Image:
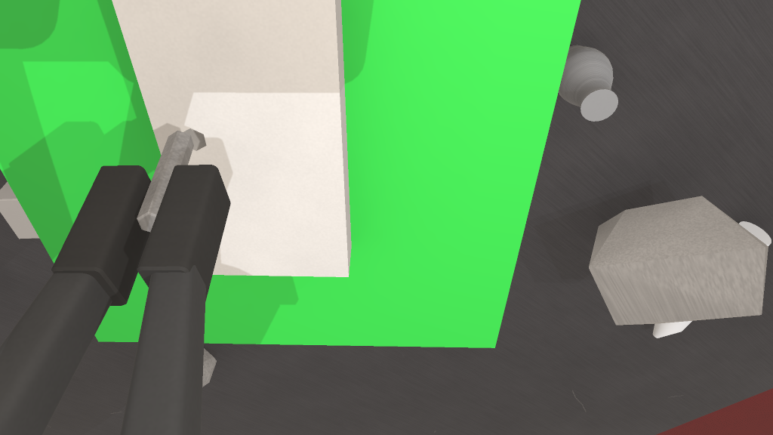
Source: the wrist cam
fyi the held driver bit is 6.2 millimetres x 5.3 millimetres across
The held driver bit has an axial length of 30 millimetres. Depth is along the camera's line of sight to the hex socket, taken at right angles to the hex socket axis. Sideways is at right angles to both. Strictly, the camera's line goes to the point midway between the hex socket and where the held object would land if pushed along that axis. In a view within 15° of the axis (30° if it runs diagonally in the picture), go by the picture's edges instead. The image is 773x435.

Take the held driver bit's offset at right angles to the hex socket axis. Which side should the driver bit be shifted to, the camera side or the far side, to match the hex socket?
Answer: The far side, 3.8 mm.
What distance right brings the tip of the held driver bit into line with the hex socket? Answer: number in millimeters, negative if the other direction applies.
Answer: +2.4
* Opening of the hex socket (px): [193, 139]
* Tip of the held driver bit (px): [181, 140]
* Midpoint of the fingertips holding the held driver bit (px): [168, 185]
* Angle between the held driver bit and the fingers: 10 degrees
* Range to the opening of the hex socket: 15.0 cm
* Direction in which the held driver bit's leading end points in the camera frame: [-0.09, -0.66, 0.74]
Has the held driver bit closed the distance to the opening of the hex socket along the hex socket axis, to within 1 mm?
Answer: No
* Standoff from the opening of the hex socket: 7.0 mm
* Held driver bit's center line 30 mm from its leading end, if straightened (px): [137, 222]
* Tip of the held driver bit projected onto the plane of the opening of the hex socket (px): [189, 124]
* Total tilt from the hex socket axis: 6 degrees
